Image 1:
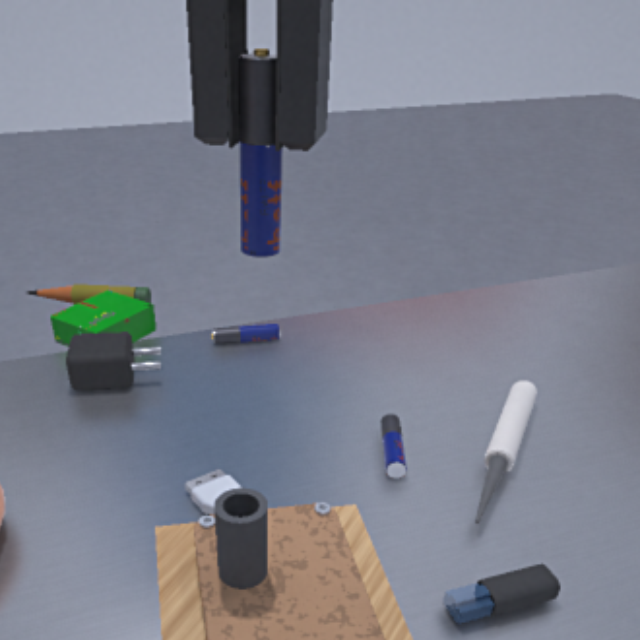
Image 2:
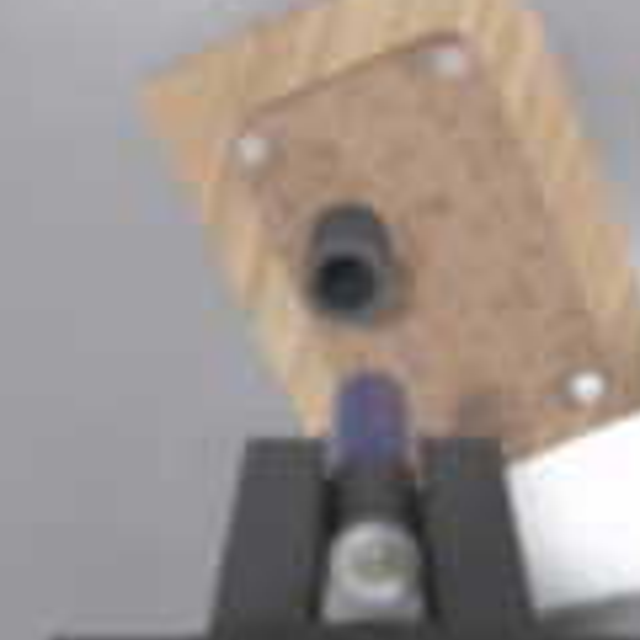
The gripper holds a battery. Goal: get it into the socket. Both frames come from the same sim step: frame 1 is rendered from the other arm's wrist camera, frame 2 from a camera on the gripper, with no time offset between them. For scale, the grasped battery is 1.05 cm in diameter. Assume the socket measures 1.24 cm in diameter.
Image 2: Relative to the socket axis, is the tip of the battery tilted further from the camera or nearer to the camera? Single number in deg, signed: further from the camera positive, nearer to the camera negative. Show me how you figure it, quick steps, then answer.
Tip at (370, 404)
30 mm back along its center line: (372, 504)
If it were straight, that would be at (369, 504)
The difference has a component of 0.6 px nearer to the camera
At about 7.78 px/mm, that's 0.6 / 7.78 = 0.1 mm
Its back end leans asin(0.1 / 30) = 0° that way
Answer: 0
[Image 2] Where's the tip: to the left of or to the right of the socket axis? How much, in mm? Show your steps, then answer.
Tip at (370, 404), socket at (345, 283)
Gap along the axis ≈ 82.3 mm
Pushed straight in, it lands at (371, 241)
Its miss has a component of 23.7 px to the right
Scale that way ≈ 5.15 px/mm
Offset = 23.7 / 5.15 = 4.6 mm
Answer: 4.6 mm right
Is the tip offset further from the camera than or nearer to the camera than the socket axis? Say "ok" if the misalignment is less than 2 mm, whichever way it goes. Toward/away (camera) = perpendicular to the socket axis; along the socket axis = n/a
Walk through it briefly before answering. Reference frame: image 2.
Image 2: tip at (370, 404), socket at (345, 283)
Image 1: tip at (260, 251), socket at (240, 505)
Let g be the gap along the axis, d the offset away from image 2's camera, and s the offset to the right in image 2
s ≈ 4.6 mm
In image 2 it looks 16.1 mm out along the axis: 0.3 g + 0.95 d - 0.03 s = 16.1
In image 1 it looks 67.0 mm out along the axis: 0.76 g - 0.61 d - 0.22 s = 67.0
Solving: g = 82.3 mm, d = -8.9 mm
Answer: Nearer
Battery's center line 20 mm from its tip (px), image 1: (261, 170)
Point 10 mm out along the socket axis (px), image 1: (240, 481)
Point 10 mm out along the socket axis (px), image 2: (344, 299)
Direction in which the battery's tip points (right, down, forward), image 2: [-0.01, -0.43, 0.90]
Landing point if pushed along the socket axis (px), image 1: (261, 491)
